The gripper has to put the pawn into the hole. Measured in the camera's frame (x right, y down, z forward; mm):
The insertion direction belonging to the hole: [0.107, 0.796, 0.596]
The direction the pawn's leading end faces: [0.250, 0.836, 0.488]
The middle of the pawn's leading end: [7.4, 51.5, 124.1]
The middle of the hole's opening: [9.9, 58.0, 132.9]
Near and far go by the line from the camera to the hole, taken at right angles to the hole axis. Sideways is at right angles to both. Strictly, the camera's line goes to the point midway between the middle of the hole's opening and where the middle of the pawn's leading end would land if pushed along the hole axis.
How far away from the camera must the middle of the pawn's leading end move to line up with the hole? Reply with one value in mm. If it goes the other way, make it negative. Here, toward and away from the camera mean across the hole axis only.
3.0
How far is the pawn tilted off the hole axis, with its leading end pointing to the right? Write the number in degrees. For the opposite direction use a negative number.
8
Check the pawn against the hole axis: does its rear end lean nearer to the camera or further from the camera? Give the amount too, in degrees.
further, 7 deg
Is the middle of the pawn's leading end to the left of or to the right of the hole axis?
left
